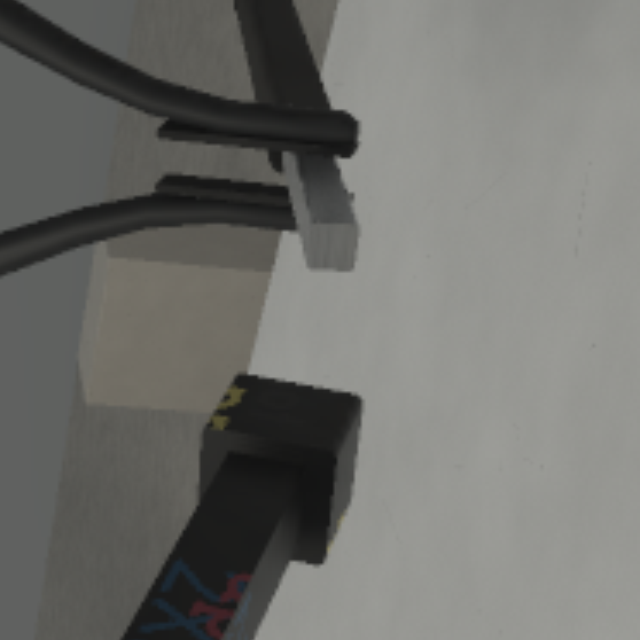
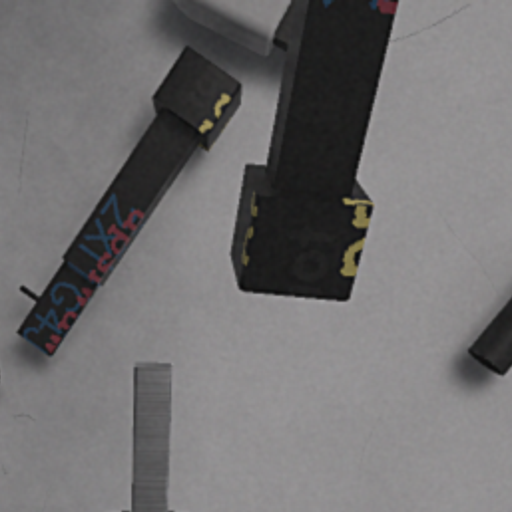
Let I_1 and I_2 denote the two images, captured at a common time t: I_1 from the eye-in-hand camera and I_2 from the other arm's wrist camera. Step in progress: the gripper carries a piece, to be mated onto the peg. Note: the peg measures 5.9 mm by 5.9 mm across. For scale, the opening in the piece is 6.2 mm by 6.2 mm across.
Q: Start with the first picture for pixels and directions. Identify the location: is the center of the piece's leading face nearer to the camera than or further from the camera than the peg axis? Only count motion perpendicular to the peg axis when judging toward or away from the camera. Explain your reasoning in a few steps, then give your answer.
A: The first picture: leading end at (294, 439), peg at (333, 247)
The second picture: leading end at (287, 277), peg at (153, 364)
Let g be the gap along the axis, d the offset away from the first picture's camera, and s the offset to the right in the first picture
s ≈ -9.7 mm
In the first picture it looks 20.2 mm out along the axis: 0.36 g + 0.93 d + 0.06 s = 20.2
In the second picture it looks 13.1 mm out along the axis: 0.99 g + 0.04 d + 0.12 s = 13.1
Solving: g = 13.7 mm, d = 17.0 mm
Answer: further
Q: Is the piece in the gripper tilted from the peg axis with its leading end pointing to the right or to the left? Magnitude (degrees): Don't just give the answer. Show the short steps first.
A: Leading end at (294, 439)
30 mm back along its center line: (222, 578)
If it were straight, that would be at (317, 569)
The difference has a component of 94.8 px to the left
At about 9.38 px/mm, that's 94.8 / 9.38 = 10.1 mm
Its rear end leans asin(10.1 / 30) = 20° that way, so its leading end points to the right
Answer: right, 20°
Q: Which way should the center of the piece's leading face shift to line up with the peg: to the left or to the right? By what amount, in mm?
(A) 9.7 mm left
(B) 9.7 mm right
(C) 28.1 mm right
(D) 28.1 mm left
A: B
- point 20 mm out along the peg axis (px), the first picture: (351, 311)
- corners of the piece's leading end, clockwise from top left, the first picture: (235, 370), (365, 394), (350, 507), (228, 482)
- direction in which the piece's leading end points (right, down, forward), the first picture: [0.33, -0.61, 0.72]
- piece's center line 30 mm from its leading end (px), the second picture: (334, 52)
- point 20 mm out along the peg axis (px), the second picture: (156, 231)
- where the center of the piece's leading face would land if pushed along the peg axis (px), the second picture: (281, 370)
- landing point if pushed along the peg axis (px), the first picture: (285, 391)
